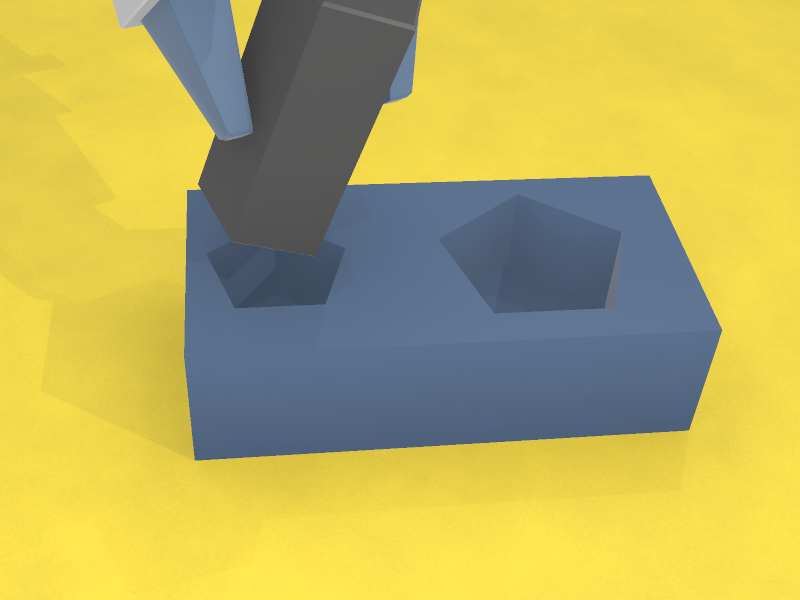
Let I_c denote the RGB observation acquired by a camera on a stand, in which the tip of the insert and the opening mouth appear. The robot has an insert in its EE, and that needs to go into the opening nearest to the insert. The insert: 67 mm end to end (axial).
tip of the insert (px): (266, 213)
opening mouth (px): (277, 265)
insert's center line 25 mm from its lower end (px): (297, 134)
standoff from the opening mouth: 11 mm
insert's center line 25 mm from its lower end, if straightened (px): (263, 131)
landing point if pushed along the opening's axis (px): (267, 247)
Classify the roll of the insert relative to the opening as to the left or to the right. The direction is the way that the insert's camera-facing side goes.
right
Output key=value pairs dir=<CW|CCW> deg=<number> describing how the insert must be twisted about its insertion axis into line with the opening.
dir=CW deg=4
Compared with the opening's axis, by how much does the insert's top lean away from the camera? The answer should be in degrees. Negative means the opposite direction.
1
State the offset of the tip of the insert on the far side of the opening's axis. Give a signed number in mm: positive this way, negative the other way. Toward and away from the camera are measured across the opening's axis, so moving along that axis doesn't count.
7
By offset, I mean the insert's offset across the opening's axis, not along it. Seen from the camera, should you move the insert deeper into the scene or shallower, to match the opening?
Shallower
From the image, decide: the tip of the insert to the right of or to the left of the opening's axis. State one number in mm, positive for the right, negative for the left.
-2
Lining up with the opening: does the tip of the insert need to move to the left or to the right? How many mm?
2 mm right
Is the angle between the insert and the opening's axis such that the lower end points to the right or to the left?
left
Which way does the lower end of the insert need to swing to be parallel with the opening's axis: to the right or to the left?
right
